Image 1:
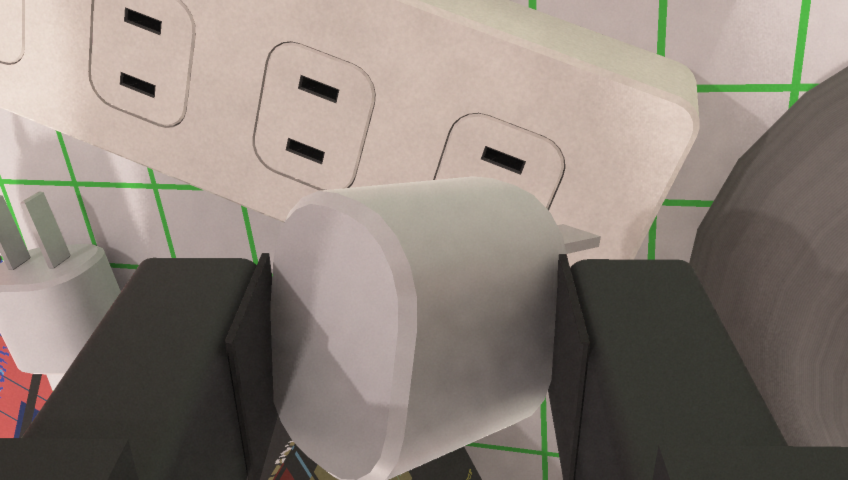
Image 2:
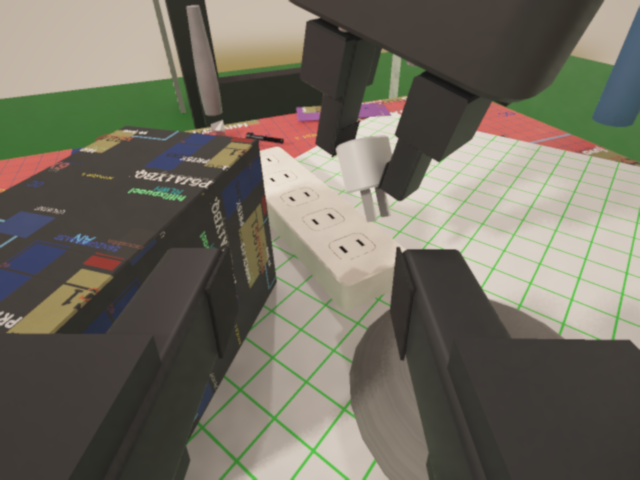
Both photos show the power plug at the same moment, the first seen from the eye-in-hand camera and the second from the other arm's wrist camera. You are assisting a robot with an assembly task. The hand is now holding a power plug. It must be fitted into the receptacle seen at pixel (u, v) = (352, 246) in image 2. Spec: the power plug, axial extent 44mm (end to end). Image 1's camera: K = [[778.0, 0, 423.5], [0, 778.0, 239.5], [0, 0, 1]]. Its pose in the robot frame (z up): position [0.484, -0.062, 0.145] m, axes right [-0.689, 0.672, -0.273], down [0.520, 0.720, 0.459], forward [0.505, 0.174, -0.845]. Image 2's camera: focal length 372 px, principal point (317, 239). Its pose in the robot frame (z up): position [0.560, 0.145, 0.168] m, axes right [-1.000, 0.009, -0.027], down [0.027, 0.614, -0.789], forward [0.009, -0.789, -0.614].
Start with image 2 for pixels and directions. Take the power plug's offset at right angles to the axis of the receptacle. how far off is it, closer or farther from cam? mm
closer, 9.3 mm
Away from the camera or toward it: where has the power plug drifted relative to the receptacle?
Toward it
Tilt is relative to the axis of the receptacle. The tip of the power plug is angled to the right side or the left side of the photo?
It is angled to the right side.
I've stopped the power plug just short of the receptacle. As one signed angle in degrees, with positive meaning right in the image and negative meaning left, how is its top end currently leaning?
-16°
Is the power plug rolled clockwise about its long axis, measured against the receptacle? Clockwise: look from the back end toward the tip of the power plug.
no
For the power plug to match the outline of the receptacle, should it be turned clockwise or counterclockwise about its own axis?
clockwise
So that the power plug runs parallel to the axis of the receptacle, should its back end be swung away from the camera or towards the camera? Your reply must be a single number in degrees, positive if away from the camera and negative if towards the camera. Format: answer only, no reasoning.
-30
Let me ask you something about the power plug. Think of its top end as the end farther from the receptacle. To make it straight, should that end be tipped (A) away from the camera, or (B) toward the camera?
B
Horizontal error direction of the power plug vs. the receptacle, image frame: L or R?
R
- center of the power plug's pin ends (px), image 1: (574, 277)
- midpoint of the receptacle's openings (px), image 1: (491, 191)
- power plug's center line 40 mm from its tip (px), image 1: (354, 335)
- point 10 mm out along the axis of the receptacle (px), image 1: (479, 215)
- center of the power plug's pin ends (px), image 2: (379, 219)
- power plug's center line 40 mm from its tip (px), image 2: (363, 147)
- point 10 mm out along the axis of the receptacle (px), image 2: (352, 233)
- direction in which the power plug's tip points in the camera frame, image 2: [0.23, 0.97, 0.10]
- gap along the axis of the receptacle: 27.8 mm
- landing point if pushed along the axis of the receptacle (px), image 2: (375, 257)
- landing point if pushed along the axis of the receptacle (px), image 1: (592, 196)
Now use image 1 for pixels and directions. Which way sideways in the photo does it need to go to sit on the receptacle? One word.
left
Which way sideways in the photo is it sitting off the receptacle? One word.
right
